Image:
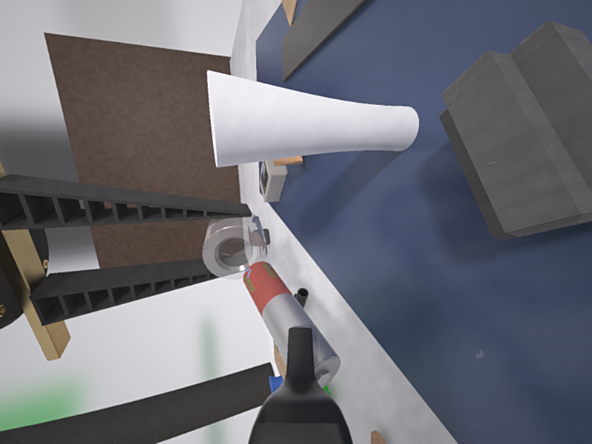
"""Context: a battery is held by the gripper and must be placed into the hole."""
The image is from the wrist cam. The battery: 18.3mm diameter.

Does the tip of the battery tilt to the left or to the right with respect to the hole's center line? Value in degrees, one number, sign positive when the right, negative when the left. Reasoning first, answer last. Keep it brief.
Tip at (258, 274)
50 mm back along its center line: (301, 343)
If it were straight, that would be at (268, 353)
The difference has a component of 33.7 px to the right
At about 2.47 px/mm, that's 33.7 / 2.47 = 13.6 mm
Its tail end leans asin(13.6 / 50) = 16° that way, so its tip points to the left
Final answer: -16
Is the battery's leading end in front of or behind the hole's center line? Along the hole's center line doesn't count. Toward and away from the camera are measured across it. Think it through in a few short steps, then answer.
Tip at (258, 274), hole at (235, 254)
Gap along the axis ≈ 6.4 mm
Pushed straight in, it lands at (257, 267)
Its miss has a component of 15.6 px away from the viewer
Scale that way ≈ 1.4 px/mm
Offset = 15.6 / 1.4 = 11.1 mm
Final answer: Behind
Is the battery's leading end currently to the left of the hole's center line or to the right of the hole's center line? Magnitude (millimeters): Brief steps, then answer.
Tip at (258, 274), hole at (235, 254)
Gap along the axis ≈ 6.4 mm
Pushed straight in, it lands at (257, 267)
Its miss has a component of 20.2 px to the right
Scale that way ≈ 1.73 px/mm
Offset = 20.2 / 1.73 = 11.7 mm
Final answer: Right, 11.7 mm
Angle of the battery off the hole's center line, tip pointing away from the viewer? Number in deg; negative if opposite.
-1
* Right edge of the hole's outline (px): (253, 252)
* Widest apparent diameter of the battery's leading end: 32 px
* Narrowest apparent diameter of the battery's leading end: 23 px
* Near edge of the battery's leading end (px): (257, 261)
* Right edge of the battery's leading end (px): (272, 270)
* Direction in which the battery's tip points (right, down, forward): [-0.49, -0.39, 0.78]
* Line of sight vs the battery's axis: 42°
